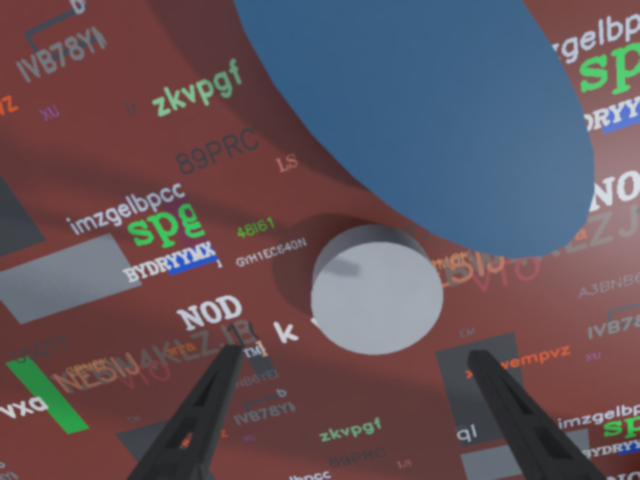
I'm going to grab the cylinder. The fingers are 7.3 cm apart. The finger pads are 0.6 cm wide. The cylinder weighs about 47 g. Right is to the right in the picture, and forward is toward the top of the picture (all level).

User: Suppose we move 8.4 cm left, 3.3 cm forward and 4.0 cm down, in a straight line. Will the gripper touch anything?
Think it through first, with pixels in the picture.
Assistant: Path of the gripper's tip: (355, 354) to (140, 216)
Height above the table: 6.0 cm to 2.0 cm
Nothing is in the way.
Answer: No.

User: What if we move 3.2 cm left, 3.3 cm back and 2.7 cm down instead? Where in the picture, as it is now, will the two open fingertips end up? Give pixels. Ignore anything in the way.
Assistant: (191, 368) and (358, 372)

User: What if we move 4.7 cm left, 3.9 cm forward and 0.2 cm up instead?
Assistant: (64, 242) and (321, 246)

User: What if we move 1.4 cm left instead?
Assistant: (201, 351) and (424, 355)

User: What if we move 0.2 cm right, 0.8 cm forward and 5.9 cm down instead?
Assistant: (273, 252) and (428, 255)
